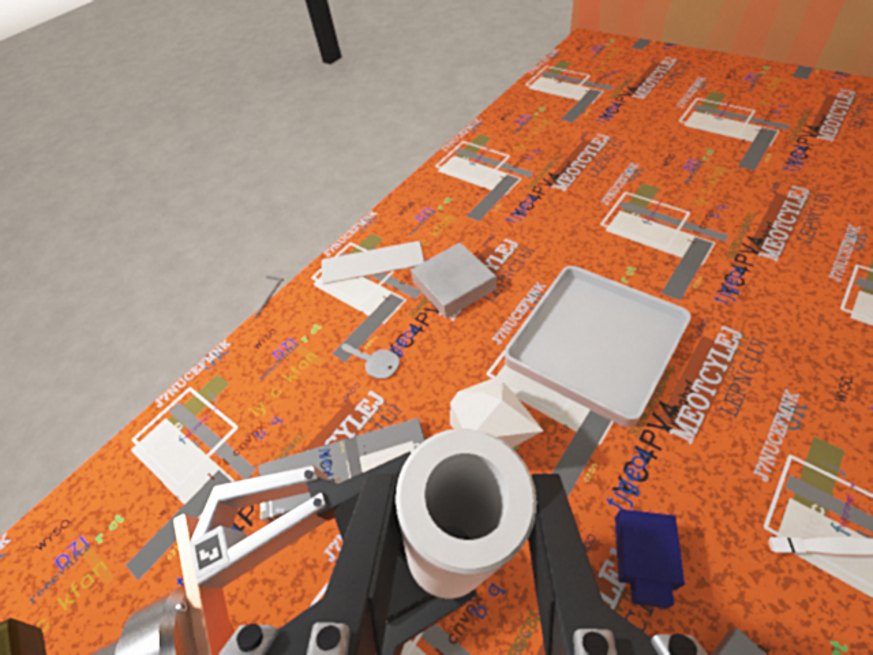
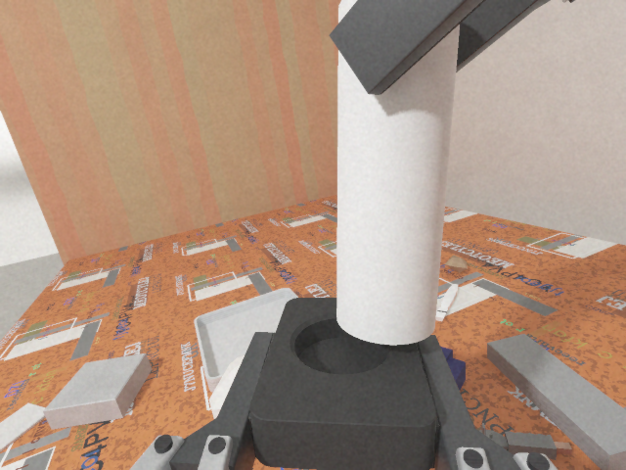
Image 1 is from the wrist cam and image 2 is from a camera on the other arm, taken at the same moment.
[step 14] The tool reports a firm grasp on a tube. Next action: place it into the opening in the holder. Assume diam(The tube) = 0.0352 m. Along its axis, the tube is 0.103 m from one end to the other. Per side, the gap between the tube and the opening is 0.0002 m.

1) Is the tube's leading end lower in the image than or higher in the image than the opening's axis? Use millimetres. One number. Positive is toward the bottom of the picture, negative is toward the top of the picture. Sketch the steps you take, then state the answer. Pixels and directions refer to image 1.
Tip at [448, 551], opening at [428, 522]
Gap along the axis ≈ 7.5 mm
Pushed straight in, it lands at [448, 553]
Its miss has a component of 31.8 px toward the bottom of the picture
Scale that way ≈ 2.39 px/mm
Offset = 31.8 / 2.39 = 13.3 mm
Answer: 13.3
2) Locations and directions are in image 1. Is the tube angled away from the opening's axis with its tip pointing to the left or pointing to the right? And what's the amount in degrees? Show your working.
Tip at [448, 551]
50 mm back along its center line: [454, 531]
If it were straight, that would be at [446, 530]
The difference has a component of 8.5 px to the right
At about 2.93 px/mm, that's 8.5 / 2.93 = 2.9 mm
Its rear end leans asin(2.9 / 50) = 3° that way, so its tip points to the left
Answer: 3 degrees left
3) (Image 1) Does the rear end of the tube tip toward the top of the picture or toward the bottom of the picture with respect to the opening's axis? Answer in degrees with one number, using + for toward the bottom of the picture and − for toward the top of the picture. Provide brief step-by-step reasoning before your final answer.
Tip at [448, 551]
50 mm back along its center line: [454, 531]
If it were straight, that would be at [446, 530]
The difference has a component of 0.5 px toward the bottom of the picture
At about 3.13 px/mm, that's 0.5 / 3.13 = 0.2 mm
Its rear end leans asin(0.2 / 50) = 0° that way
Answer: 0
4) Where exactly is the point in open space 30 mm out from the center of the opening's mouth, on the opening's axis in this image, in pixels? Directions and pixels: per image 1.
[425, 507]
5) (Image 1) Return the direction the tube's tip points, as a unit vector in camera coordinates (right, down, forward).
[-0.02, 0.53, 0.85]
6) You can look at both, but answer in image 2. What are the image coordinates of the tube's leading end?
[384, 318]
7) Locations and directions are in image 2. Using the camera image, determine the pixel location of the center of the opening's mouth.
[341, 339]
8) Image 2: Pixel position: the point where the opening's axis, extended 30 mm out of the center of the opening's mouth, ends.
[340, 264]
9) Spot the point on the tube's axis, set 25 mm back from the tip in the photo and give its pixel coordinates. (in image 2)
[387, 253]
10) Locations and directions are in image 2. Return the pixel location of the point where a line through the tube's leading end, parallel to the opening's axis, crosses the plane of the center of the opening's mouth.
[384, 336]
